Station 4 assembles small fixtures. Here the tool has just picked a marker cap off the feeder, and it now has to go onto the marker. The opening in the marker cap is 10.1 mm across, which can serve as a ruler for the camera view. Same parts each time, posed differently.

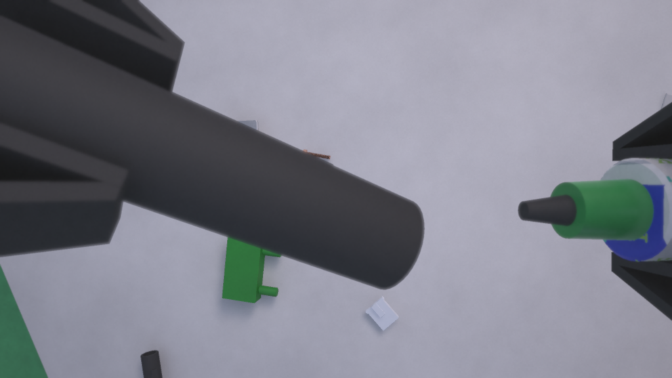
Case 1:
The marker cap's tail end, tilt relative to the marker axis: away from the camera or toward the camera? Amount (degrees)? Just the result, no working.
toward, 17°
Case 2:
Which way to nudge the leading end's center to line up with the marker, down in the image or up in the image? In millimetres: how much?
up, 5 mm
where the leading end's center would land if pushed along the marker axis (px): (519, 241)

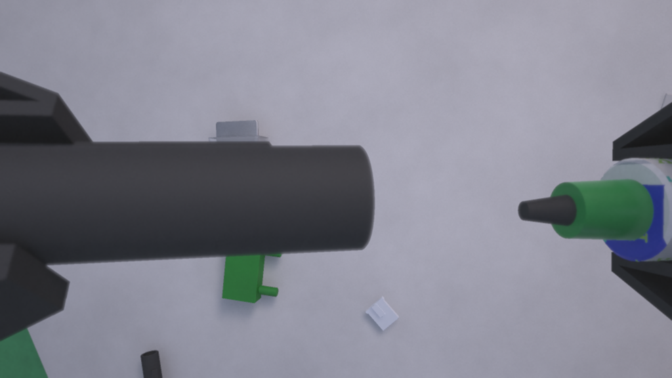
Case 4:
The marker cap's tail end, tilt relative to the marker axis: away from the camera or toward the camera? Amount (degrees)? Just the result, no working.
toward, 2°
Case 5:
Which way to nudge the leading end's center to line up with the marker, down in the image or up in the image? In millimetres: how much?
down, 2 mm
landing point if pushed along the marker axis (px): (542, 196)

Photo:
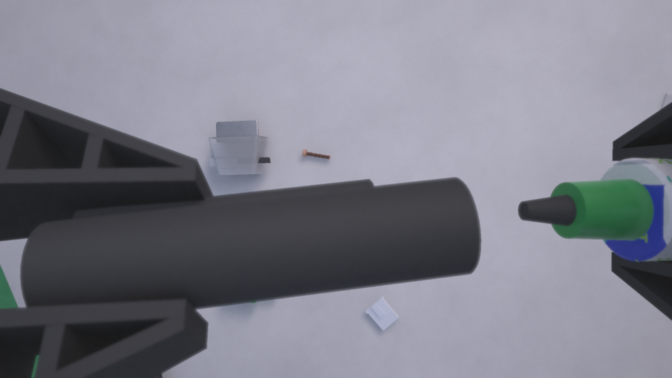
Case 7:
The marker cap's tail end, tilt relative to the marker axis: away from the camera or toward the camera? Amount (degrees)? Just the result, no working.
away, 5°
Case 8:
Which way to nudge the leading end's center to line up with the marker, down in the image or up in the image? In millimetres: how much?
up, 2 mm
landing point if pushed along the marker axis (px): (535, 223)
